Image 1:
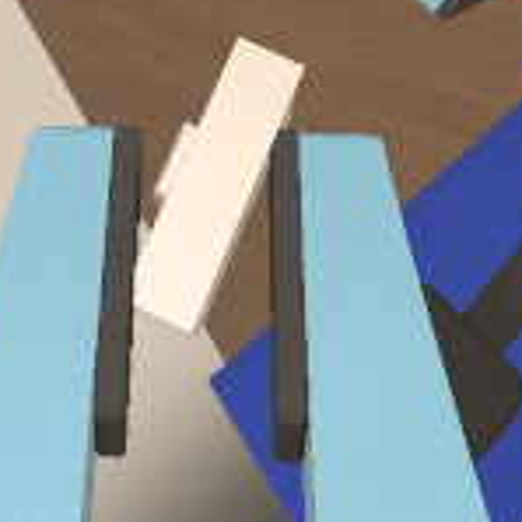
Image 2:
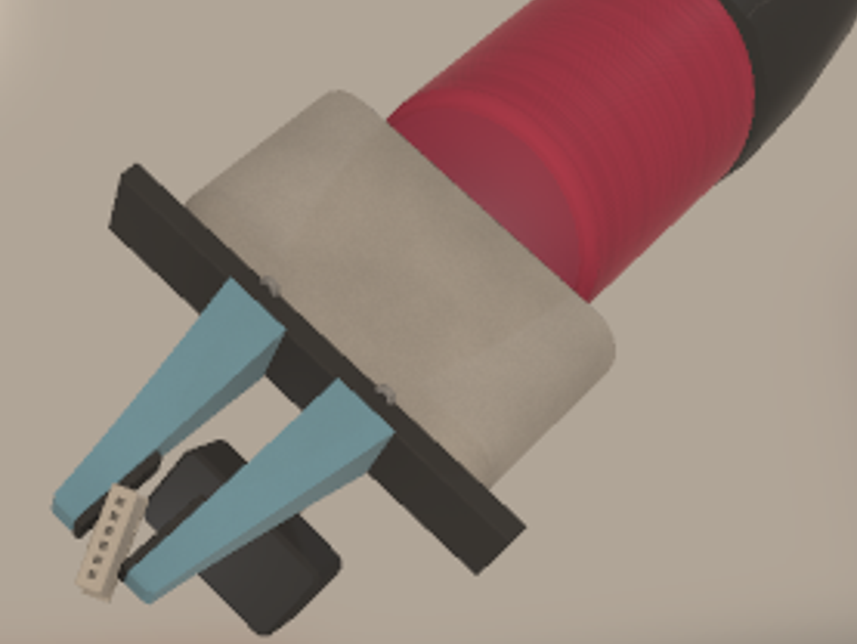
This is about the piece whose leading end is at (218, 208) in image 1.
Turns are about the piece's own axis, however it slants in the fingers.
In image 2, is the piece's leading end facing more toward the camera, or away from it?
Toward

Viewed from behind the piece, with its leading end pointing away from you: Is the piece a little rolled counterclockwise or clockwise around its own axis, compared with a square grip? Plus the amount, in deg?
Clockwise, 23 degrees

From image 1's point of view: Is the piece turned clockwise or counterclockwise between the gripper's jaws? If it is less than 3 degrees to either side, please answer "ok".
Clockwise

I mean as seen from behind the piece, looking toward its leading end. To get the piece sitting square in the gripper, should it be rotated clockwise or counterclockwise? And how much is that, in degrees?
Counterclockwise, 23 degrees

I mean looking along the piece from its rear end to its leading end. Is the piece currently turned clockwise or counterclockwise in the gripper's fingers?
Clockwise
